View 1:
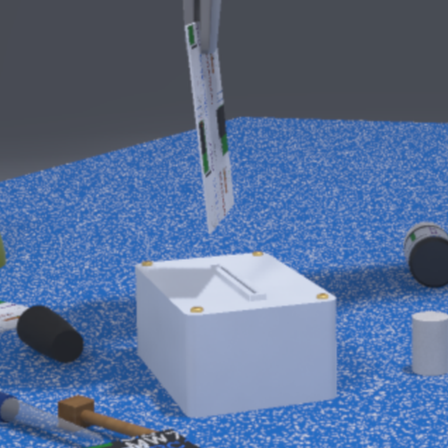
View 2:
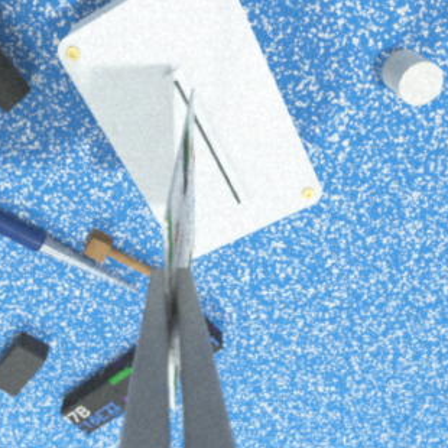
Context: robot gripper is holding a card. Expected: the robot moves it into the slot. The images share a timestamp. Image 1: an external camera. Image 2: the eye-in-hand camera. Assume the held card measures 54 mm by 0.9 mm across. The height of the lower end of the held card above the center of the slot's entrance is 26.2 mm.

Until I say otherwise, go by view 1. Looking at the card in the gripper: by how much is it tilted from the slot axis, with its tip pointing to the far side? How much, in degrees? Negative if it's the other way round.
2
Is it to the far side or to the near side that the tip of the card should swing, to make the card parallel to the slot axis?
near side
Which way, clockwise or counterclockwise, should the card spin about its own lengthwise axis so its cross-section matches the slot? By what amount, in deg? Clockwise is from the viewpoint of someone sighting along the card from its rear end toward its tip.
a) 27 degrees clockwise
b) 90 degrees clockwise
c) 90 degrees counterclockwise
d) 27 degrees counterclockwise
d
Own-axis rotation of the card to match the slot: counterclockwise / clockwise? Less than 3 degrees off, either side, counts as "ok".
counterclockwise
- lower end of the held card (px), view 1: (222, 218)
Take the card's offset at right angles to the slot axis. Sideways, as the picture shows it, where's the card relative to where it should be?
Too far left
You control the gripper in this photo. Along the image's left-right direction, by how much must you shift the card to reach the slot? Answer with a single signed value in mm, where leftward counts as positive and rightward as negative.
-6.0 mm
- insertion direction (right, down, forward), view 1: [0.00, 0.99, 0.12]
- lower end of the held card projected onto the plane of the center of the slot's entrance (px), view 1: (223, 277)
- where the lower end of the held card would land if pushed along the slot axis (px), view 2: (192, 142)
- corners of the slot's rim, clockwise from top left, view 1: (218, 266), (222, 265), (257, 292), (253, 292)
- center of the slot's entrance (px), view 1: (237, 278)
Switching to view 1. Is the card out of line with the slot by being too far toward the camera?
No
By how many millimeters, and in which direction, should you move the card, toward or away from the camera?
2.7 mm toward the camera
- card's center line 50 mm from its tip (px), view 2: (182, 243)
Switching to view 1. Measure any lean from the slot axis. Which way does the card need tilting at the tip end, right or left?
Left
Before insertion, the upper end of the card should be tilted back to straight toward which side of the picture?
Right
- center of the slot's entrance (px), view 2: (209, 145)
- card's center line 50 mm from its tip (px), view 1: (209, 104)
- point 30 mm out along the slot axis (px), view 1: (236, 210)
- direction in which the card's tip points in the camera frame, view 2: [0.09, -0.57, 0.81]
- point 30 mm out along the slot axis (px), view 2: (212, 175)
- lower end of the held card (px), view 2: (193, 167)
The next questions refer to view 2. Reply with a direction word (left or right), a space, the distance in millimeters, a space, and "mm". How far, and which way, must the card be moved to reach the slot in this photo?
right 6.3 mm
